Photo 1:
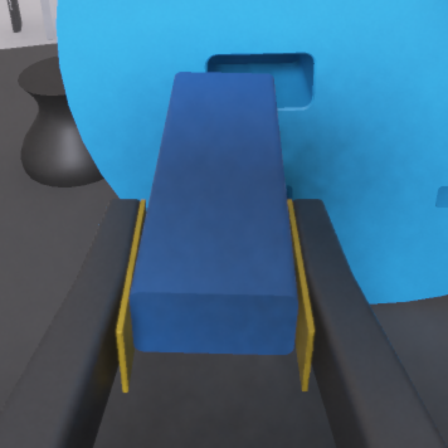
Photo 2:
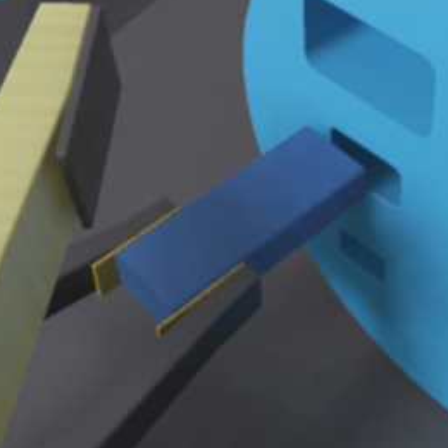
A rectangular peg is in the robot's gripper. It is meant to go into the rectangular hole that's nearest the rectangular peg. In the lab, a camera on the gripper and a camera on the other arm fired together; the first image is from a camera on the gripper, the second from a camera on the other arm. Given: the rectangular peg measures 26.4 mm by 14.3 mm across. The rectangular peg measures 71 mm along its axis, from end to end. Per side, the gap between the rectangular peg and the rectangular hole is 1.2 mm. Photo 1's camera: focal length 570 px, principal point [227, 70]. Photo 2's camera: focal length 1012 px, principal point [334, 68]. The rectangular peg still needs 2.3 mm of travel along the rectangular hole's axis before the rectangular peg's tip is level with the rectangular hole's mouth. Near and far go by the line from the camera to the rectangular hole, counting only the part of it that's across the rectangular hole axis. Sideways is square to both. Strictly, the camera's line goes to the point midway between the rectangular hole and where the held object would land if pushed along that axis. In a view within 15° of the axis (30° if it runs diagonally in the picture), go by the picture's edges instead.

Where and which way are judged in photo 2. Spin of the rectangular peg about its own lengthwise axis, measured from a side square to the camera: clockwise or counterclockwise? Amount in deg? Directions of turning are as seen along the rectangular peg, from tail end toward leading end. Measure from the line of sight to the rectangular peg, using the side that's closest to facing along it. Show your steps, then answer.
Across its leading end, its midline runs from [305, 139] to [365, 184]
Square to the camera, that would run from [309, 126] to [359, 197]
So it's rolled about 34° counterclockwise
Answer: 34° counterclockwise

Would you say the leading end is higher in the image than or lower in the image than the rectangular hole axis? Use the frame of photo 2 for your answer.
Higher

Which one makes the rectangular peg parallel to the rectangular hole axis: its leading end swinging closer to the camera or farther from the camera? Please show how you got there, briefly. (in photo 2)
If it were straight, the rectangular peg would be seen about 60° from end-on
It's seen about 62° from end-on
Its tail end leans 62 - 60 = 2° farther from the camera, so its leading end points closer to the camera
Answer: Farther

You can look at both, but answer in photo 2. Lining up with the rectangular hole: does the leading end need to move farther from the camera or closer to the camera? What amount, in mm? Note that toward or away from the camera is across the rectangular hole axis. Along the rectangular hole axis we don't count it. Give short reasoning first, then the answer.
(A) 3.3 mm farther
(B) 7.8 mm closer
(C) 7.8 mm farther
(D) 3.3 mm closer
Photo 2: leading end at [334, 161], rectangular hole at [363, 167]
Photo 1: leading end at [224, 96], rectangular hole at [260, 82]
Let g be the gap along the axis, d the offset away from photo 2's camera, and s the offset downward in photo 2
s ≈ -6.7 mm
In photo 2 it looks 6.0 mm out along the axis: 0.85 g + 0.52 d + 0.01 s = 6.0
In photo 1 it looks -10.2 mm across the axis (right is positive): -0.67 d + 0.74 s = -10.2
Solving: g = 2.4 mm, d = 7.8 mm
Answer: B
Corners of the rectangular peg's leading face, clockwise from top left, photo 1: [174, 71], [274, 73], [271, 119], [175, 117]
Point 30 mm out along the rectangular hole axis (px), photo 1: [269, 145]
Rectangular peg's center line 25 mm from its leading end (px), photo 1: [221, 152]
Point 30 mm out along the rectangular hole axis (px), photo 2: [291, 222]
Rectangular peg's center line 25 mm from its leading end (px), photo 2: [273, 205]
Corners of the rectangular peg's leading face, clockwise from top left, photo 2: [304, 123], [365, 168], [365, 200], [306, 154]
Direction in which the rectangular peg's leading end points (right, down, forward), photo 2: [0.72, -0.47, 0.51]
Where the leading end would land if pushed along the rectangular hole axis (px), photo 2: [339, 157]
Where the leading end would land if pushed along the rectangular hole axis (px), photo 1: [223, 91]

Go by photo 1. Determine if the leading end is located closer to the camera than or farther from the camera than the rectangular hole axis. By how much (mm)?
1.9 mm farther

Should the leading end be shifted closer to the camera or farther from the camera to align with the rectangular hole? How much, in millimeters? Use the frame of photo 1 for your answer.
1.9 mm closer
